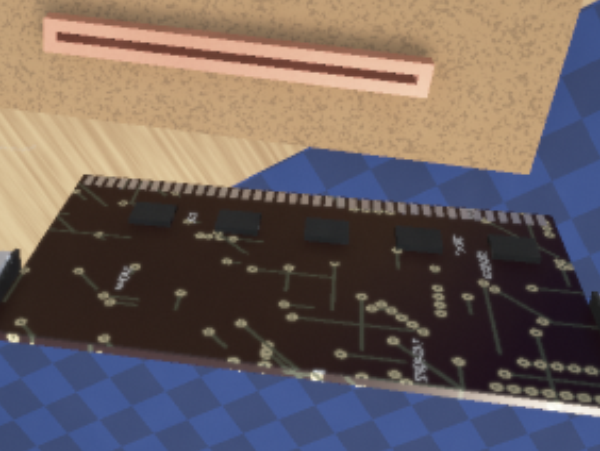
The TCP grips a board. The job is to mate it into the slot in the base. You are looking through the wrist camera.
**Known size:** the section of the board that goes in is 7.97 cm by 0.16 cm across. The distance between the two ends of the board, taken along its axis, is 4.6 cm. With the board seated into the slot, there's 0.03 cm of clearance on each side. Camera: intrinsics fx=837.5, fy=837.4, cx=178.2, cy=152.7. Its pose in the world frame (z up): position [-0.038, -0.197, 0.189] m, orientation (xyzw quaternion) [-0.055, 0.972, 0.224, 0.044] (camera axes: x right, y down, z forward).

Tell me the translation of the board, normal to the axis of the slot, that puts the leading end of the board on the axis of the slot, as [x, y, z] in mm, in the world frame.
[15.7, -7.0, 0.0]

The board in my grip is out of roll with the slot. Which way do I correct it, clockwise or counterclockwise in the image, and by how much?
Clockwise, by 5.3°.

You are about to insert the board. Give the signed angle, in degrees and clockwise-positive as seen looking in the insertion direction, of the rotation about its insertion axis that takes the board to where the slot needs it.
+5.3°

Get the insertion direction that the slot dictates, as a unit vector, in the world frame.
[0.00, 0.00, -1.00]

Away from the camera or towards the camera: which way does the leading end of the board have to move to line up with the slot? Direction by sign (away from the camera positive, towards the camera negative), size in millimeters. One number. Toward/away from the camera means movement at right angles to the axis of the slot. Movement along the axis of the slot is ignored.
-8.4

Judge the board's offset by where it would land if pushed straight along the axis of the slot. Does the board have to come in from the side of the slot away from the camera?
Yes

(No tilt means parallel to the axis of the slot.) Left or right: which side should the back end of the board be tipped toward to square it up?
Right

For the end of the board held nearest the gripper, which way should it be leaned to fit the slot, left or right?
right

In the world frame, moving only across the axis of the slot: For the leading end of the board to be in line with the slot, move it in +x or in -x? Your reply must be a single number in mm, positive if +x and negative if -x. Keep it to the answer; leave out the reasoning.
15.7

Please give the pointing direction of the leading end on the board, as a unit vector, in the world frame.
[-0.08, -0.01, -1.00]

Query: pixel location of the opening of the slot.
x=234, y=58

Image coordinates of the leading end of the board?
x=306, y=197

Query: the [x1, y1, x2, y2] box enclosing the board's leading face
[93, 174, 540, 222]

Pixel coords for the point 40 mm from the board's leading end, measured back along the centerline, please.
x=288, y=342

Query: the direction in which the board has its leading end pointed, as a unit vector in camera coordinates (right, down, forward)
[0.19, -0.43, 0.88]

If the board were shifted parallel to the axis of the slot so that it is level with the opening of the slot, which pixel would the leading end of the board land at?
x=300, y=95

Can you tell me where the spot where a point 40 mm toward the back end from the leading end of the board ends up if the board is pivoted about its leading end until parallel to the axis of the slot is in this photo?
x=314, y=344
